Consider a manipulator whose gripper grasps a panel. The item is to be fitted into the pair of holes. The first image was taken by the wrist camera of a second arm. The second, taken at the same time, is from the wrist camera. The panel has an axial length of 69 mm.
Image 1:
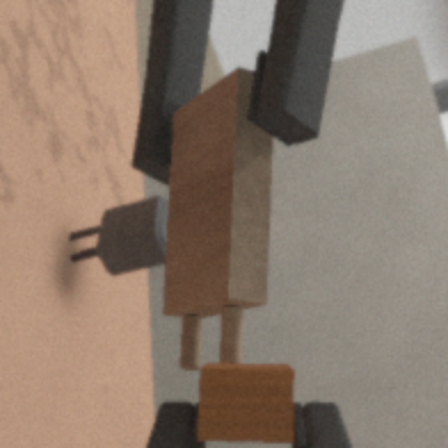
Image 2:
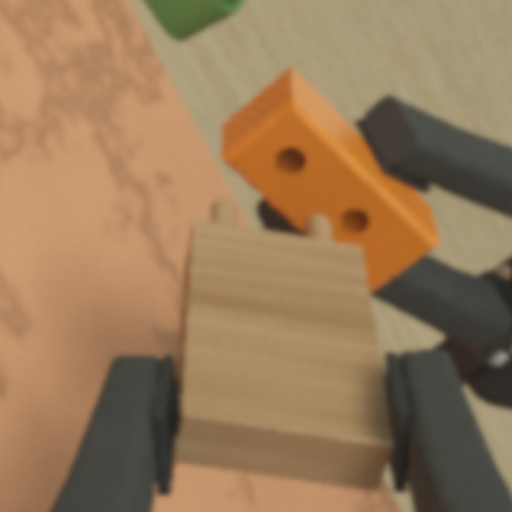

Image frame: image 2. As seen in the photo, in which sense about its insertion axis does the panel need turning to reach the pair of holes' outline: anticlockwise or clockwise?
clockwise
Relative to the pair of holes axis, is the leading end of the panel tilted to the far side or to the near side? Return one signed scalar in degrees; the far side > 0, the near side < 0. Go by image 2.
+1
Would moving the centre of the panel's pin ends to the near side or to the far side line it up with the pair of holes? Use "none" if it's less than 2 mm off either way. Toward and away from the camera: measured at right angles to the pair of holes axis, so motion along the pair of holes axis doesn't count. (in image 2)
near side
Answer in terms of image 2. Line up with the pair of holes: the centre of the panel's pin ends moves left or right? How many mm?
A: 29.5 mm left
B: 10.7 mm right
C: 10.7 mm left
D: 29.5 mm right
B
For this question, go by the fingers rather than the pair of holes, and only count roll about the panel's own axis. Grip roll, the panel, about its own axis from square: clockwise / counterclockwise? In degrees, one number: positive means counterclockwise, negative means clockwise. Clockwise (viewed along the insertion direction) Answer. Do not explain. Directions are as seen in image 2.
-13
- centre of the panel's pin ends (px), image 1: (208,367)
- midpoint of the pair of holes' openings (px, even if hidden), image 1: (253,373)
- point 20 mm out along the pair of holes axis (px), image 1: (254,290)
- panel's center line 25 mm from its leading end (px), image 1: (213,266)
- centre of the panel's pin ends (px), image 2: (270,215)
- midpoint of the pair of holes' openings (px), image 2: (322,192)
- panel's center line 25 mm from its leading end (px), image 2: (274,286)
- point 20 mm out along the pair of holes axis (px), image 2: (328,247)
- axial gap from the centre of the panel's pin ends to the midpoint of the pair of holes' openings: 1.5 mm
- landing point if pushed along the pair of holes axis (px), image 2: (270,212)
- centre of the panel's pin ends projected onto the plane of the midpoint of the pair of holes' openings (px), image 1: (208,373)
